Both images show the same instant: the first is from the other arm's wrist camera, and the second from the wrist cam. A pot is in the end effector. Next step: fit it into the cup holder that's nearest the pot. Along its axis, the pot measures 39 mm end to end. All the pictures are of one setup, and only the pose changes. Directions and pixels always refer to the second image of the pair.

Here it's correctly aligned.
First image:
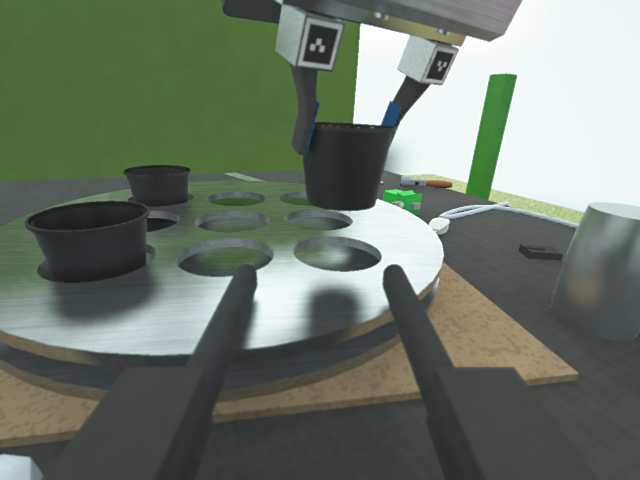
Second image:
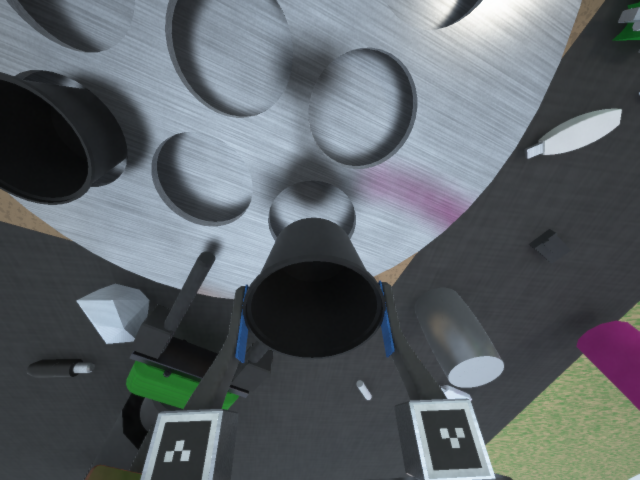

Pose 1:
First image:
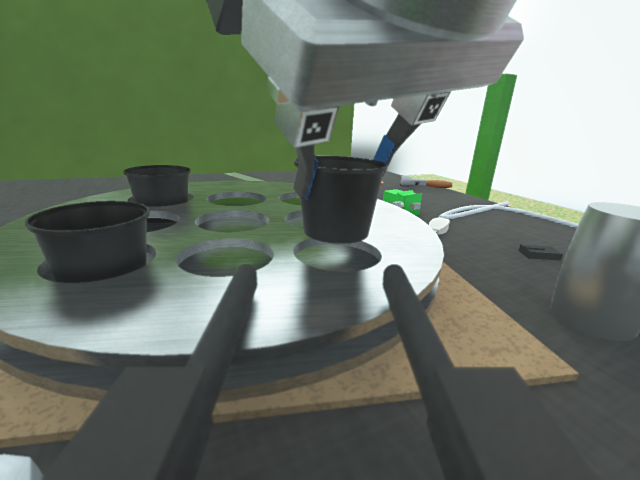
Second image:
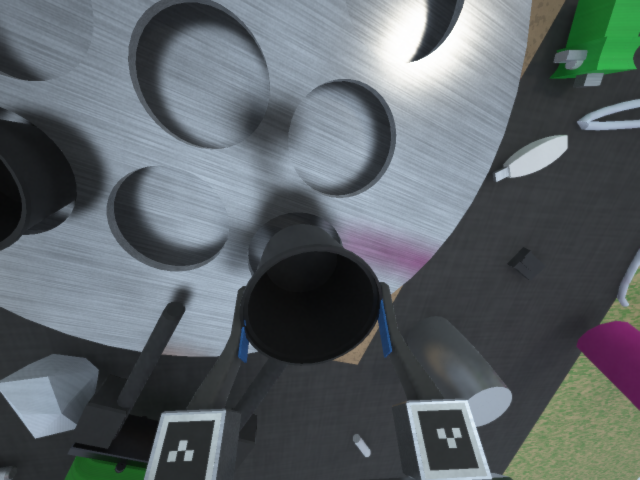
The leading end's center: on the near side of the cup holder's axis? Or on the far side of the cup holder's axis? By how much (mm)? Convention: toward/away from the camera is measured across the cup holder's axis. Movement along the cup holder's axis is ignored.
Near side, 4 mm
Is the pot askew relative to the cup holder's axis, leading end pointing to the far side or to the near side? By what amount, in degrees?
0 degrees
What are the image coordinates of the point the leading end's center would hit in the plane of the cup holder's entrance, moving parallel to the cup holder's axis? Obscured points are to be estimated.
(299, 251)

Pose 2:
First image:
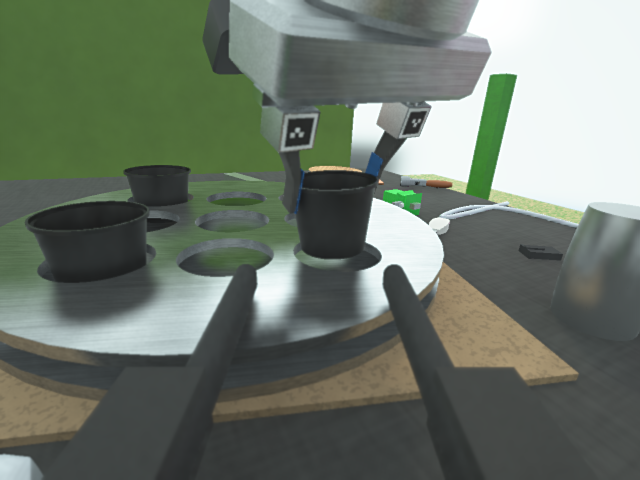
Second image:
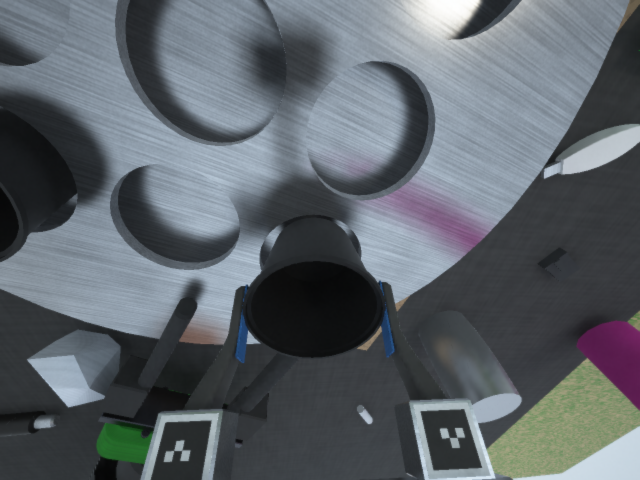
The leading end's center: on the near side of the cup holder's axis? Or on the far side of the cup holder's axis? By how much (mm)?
Near side, 6 mm
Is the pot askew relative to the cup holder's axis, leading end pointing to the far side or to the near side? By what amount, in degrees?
Far side, 1 degree
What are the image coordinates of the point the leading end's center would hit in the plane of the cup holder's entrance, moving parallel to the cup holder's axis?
(312, 250)
